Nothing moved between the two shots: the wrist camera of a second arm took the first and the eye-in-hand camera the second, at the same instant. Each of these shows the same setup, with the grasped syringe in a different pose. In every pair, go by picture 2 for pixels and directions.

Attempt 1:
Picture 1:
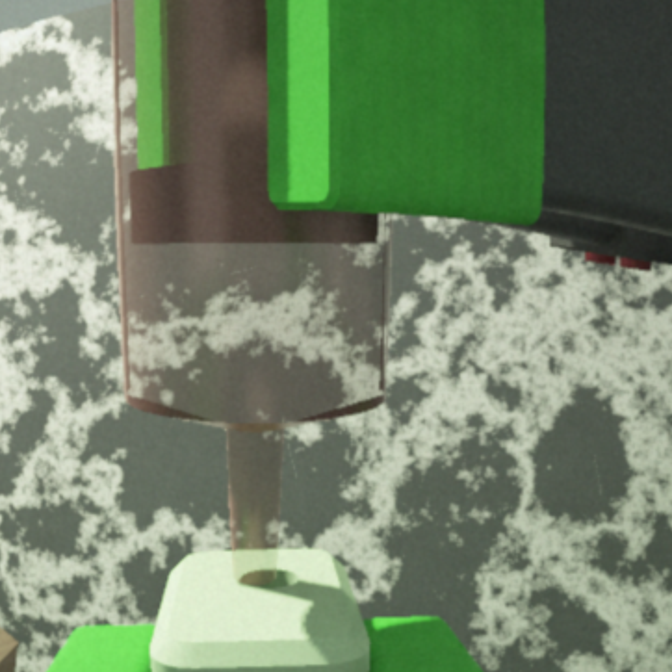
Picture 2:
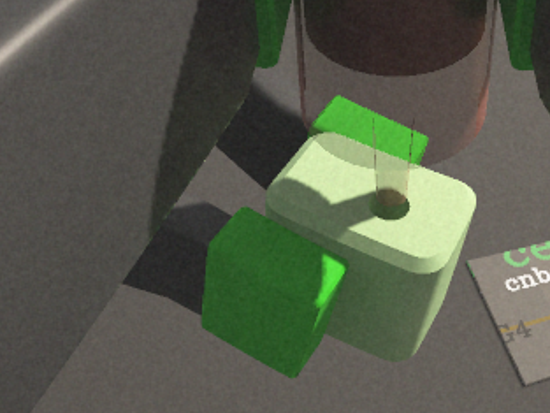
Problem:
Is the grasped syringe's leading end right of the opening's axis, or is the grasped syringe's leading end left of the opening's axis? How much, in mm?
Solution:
0.0 mm
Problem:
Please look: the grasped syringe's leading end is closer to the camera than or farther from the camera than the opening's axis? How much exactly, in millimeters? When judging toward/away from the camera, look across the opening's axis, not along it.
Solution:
farther, 1.4 mm
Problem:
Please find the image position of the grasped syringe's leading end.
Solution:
(391, 195)
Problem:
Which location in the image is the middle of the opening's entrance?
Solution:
(389, 204)
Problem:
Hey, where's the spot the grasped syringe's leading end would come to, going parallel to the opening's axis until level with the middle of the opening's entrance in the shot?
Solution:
(391, 197)

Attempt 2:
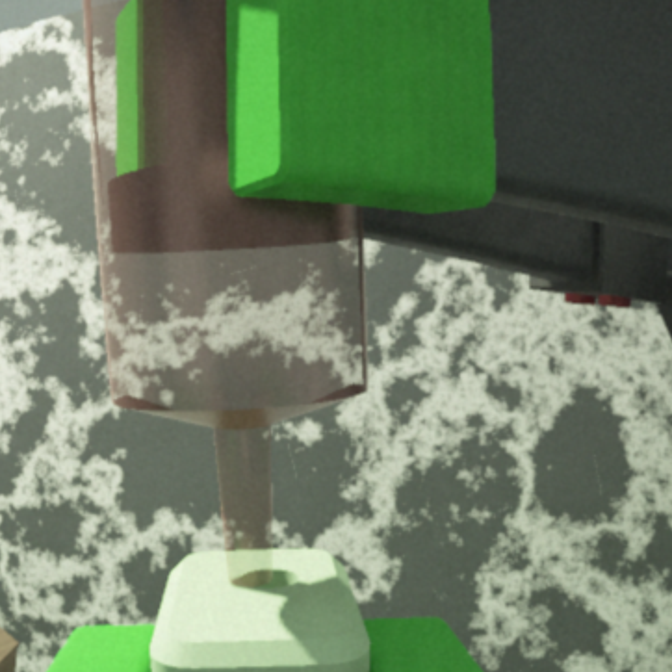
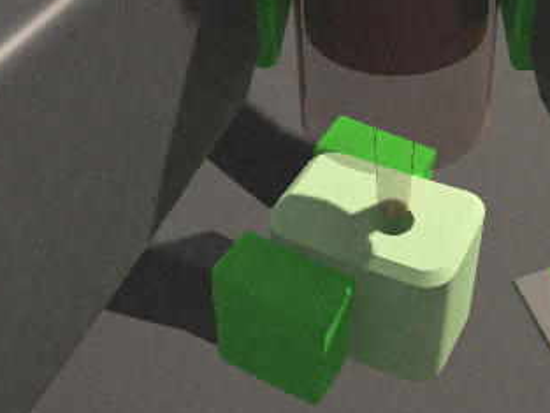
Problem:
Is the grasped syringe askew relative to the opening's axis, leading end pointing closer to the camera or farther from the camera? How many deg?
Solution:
closer, 1°
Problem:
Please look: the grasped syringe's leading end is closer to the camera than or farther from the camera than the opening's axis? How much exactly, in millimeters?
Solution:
farther, 2.0 mm
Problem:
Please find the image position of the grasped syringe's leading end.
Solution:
(393, 208)
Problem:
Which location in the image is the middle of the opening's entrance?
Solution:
(393, 219)
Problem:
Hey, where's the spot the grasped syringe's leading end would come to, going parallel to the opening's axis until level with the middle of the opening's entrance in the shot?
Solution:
(393, 208)

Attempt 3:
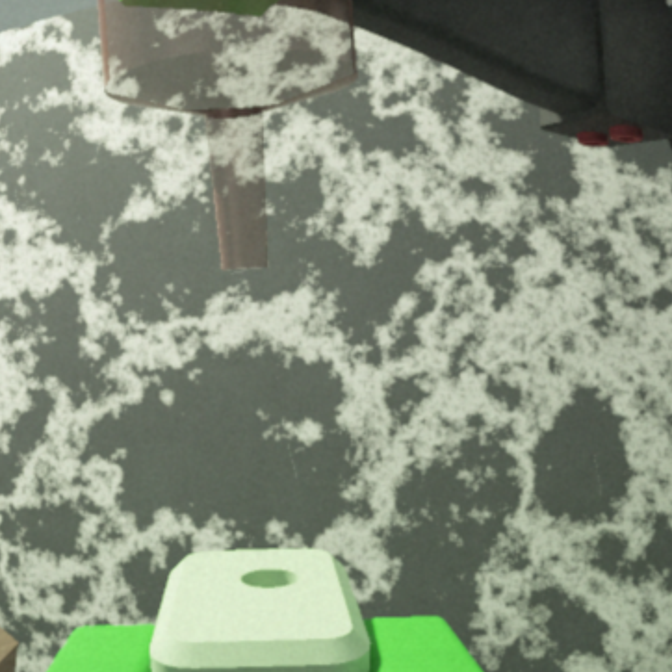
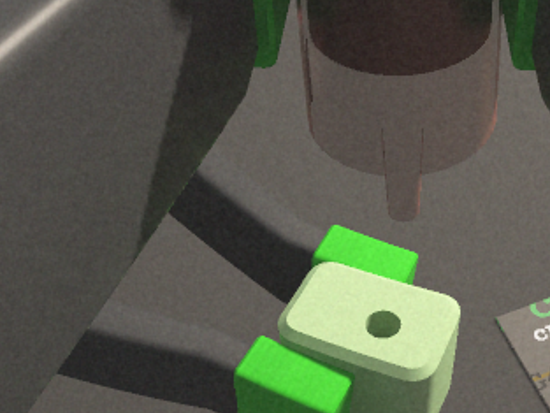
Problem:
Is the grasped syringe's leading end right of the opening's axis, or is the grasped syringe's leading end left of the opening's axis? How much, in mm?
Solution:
right, 2.8 mm
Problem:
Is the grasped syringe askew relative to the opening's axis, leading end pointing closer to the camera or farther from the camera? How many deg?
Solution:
closer, 2°
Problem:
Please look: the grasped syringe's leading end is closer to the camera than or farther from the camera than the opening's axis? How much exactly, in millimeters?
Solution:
farther, 0.3 mm
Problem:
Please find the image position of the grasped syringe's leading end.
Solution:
(403, 210)
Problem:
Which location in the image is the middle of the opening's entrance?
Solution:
(383, 324)
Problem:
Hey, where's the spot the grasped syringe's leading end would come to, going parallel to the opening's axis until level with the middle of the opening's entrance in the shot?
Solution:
(400, 322)
